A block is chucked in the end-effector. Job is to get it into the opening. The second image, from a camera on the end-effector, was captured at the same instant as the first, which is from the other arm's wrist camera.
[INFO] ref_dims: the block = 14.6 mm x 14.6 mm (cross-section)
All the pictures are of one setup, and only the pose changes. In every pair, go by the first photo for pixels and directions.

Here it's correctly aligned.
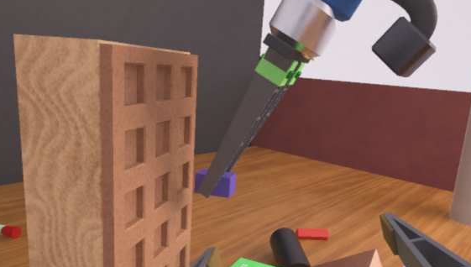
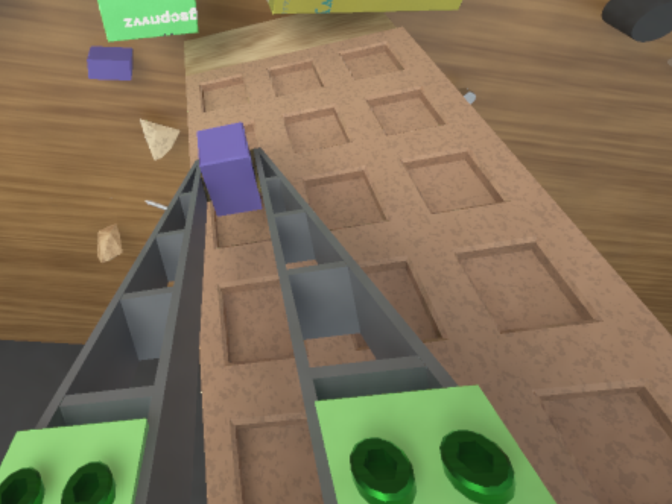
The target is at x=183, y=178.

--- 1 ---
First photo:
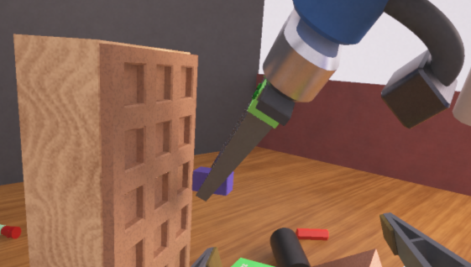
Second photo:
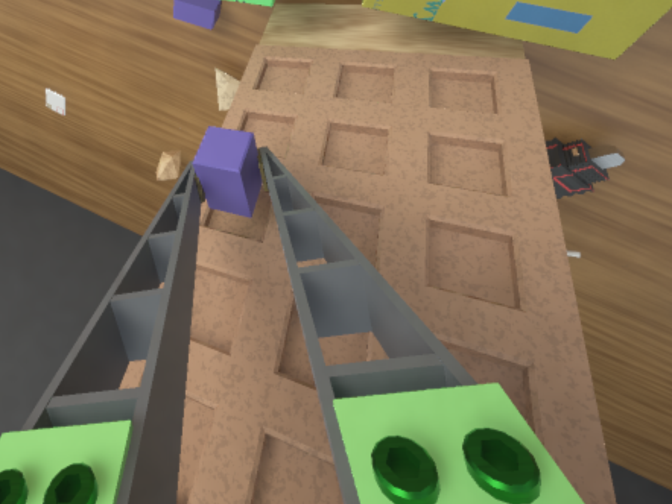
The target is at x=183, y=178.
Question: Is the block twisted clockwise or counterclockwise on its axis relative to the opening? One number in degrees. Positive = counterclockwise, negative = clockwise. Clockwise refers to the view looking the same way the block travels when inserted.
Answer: 0
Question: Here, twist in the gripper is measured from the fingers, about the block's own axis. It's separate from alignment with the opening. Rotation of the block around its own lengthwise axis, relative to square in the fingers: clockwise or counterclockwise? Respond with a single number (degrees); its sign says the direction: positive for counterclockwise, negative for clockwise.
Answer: -25
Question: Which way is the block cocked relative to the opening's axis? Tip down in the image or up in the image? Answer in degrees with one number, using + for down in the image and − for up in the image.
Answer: 0
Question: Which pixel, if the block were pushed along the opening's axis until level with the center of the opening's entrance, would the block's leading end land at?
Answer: x=183, y=176
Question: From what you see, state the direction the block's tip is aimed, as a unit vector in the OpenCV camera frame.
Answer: [-0.97, -0.13, 0.22]

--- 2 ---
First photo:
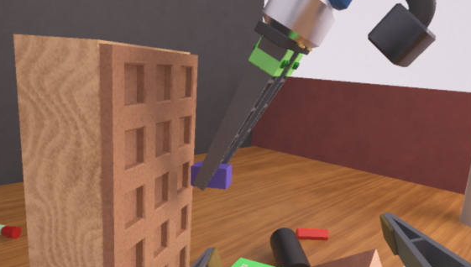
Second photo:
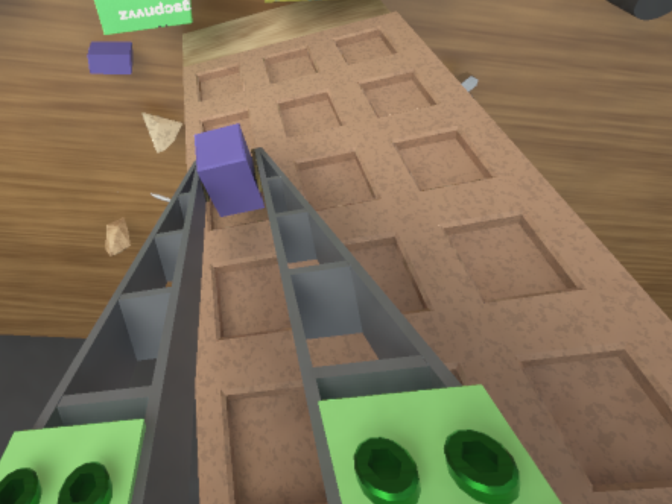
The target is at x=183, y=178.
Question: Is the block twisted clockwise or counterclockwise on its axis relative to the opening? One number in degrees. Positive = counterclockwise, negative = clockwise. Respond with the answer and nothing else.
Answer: 0
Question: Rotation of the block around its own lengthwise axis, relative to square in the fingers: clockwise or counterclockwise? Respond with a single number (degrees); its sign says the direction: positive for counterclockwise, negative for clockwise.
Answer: 0
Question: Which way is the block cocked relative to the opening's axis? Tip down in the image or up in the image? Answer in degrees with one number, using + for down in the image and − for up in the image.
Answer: +3
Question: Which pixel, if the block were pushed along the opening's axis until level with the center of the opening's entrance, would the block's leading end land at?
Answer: x=182, y=171
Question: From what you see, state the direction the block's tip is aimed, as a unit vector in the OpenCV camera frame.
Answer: [-0.98, -0.09, 0.20]

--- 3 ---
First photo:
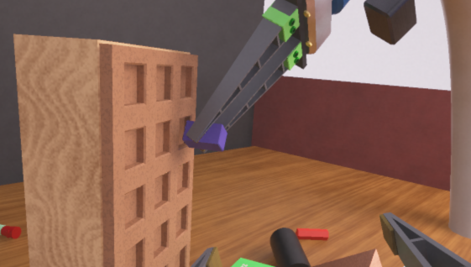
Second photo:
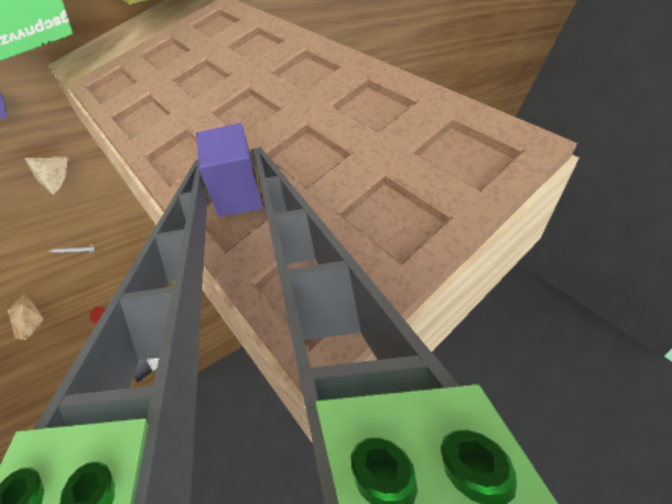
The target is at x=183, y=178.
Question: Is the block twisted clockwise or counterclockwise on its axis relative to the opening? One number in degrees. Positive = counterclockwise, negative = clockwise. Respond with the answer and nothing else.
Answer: -31
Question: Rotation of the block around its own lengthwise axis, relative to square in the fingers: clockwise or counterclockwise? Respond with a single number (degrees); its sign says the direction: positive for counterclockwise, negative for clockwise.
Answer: 0
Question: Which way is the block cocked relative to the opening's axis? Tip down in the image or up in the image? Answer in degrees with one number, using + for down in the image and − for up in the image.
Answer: 0
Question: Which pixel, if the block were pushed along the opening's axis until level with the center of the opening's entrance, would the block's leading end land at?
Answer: x=183, y=133
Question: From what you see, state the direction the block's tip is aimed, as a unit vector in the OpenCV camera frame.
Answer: [-0.97, -0.13, 0.21]

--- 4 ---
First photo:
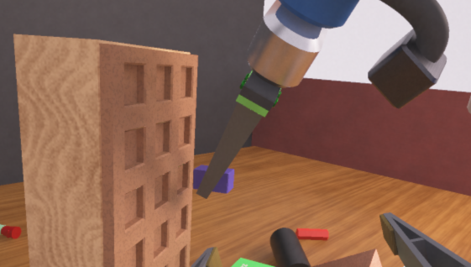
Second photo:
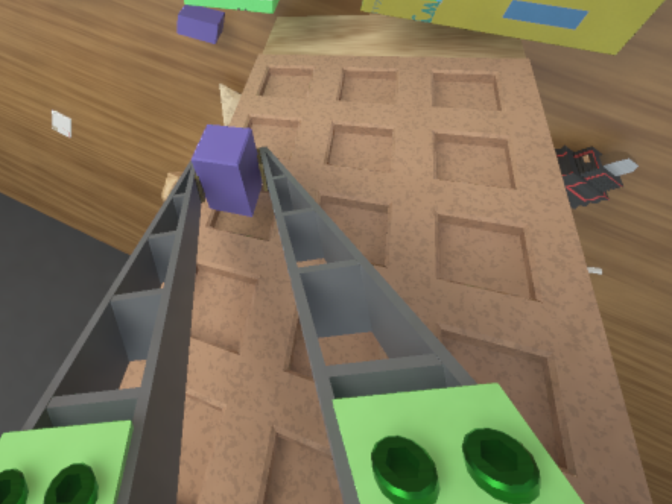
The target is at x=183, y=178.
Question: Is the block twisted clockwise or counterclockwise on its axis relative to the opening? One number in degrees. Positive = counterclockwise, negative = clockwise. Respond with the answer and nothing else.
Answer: 0
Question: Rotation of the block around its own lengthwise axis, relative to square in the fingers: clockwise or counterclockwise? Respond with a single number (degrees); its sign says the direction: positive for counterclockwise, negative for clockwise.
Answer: -24
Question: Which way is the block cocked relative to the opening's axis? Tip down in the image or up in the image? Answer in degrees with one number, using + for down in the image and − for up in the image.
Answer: 0
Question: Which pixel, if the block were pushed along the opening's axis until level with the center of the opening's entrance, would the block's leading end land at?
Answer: x=184, y=174
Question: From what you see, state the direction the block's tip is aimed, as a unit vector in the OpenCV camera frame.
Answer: [-0.97, -0.13, 0.23]

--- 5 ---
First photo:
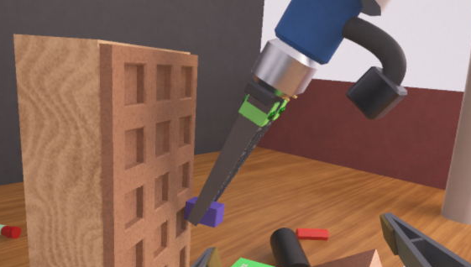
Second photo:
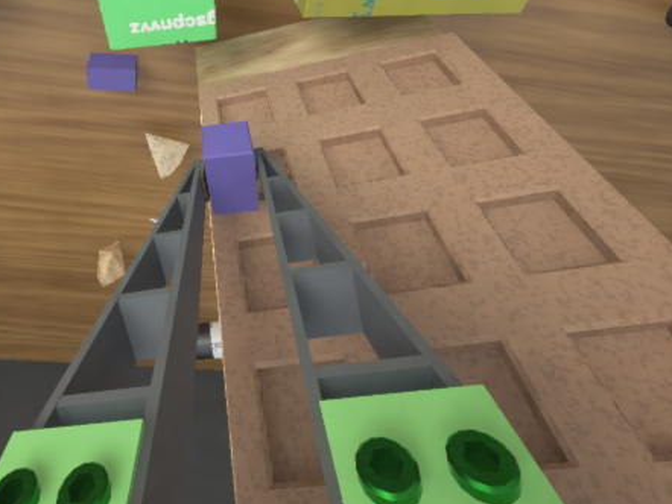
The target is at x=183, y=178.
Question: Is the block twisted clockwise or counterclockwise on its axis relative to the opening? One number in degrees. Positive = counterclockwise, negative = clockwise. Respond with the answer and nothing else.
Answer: -1
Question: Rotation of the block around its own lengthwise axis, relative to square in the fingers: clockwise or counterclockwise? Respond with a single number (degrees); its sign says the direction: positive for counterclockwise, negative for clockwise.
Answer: 0
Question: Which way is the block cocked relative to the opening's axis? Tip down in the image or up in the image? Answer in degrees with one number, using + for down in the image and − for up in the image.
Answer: -5
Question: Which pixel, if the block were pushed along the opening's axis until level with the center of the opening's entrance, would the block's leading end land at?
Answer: x=187, y=207
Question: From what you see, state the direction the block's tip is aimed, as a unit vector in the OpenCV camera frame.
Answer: [-0.93, -0.21, 0.30]
